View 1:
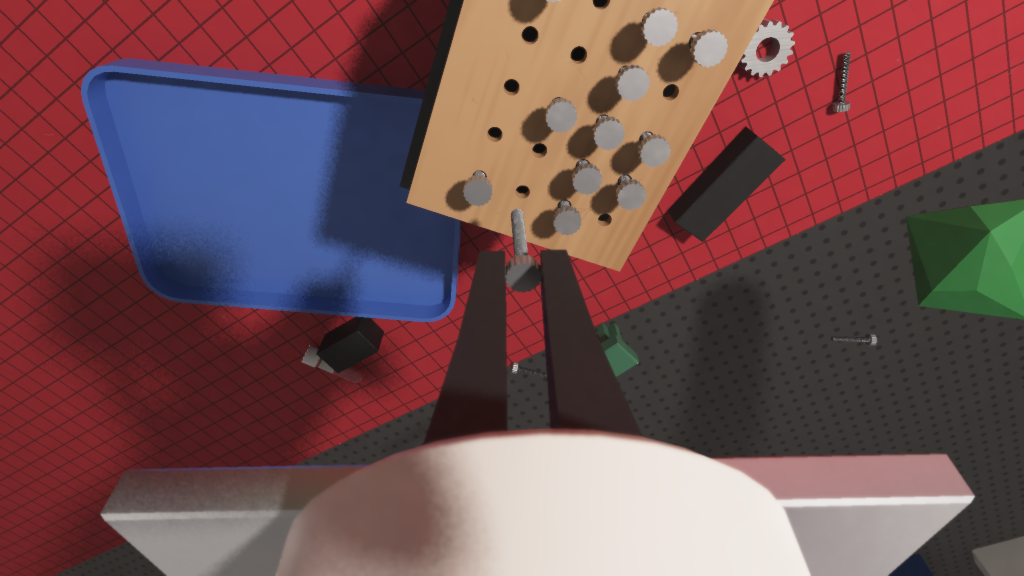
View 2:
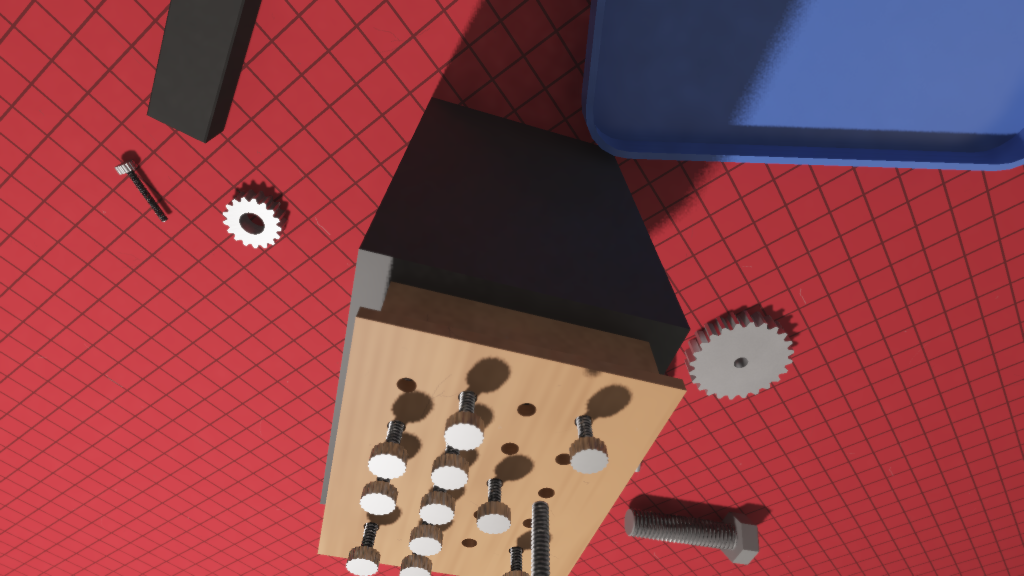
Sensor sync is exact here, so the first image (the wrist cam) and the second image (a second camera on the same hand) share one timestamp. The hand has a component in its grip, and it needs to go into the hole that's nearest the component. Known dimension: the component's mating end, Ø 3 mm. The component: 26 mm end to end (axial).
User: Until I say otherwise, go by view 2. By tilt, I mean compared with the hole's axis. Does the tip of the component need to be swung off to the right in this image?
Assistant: No.
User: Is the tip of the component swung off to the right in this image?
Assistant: Yes.
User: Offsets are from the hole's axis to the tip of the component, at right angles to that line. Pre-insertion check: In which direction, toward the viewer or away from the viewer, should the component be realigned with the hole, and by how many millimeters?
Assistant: Toward the viewer, 3.1 mm
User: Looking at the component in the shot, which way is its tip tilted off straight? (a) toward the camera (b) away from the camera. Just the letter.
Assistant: b
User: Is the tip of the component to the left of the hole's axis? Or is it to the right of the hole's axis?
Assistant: Right
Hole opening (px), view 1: (522, 192)
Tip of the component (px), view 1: (516, 213)
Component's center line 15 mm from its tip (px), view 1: (520, 248)
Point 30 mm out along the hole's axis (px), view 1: (525, 248)
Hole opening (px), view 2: (526, 409)
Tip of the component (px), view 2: (540, 505)
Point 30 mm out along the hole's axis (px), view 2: (530, 554)
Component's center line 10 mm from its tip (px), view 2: (540, 560)
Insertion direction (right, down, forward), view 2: [0.00, -0.55, 0.83]
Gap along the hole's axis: 19.4 mm
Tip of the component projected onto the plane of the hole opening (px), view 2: (536, 420)
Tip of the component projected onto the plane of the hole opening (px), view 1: (516, 180)
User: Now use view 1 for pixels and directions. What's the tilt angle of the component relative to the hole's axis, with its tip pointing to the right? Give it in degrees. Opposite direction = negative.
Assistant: -2
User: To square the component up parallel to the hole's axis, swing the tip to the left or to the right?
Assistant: Right
